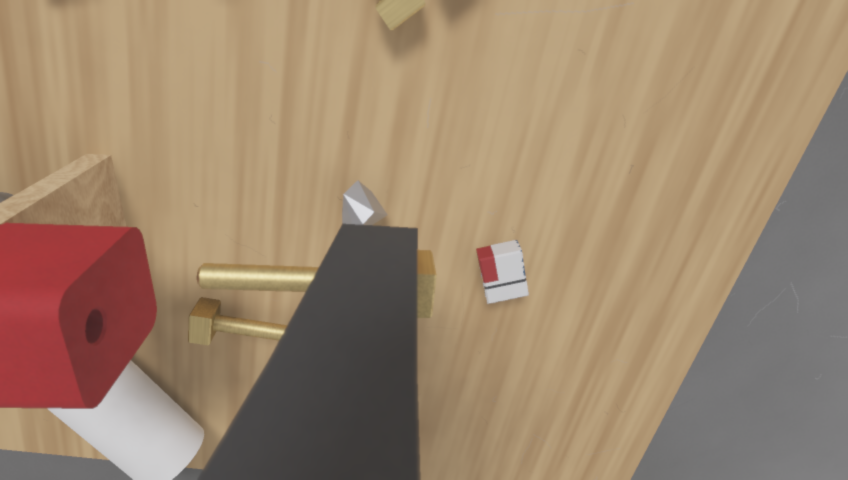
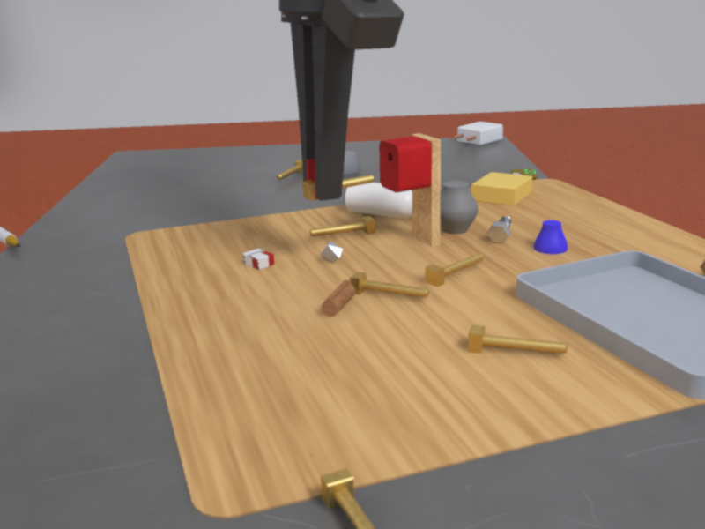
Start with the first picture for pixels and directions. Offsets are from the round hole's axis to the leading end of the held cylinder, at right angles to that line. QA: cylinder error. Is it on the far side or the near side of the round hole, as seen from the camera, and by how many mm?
Far side, 7.9 mm
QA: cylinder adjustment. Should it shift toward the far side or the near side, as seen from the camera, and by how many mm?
Near side, 7.9 mm
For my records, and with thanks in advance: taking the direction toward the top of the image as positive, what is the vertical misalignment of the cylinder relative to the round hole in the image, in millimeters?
+11.7 mm
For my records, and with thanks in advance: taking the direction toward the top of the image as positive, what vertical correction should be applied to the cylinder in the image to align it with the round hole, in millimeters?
-11.7 mm
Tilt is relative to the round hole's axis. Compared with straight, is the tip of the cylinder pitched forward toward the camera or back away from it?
The tip is pitched forward toward the camera.
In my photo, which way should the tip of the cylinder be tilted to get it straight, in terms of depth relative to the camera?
Away from the camera
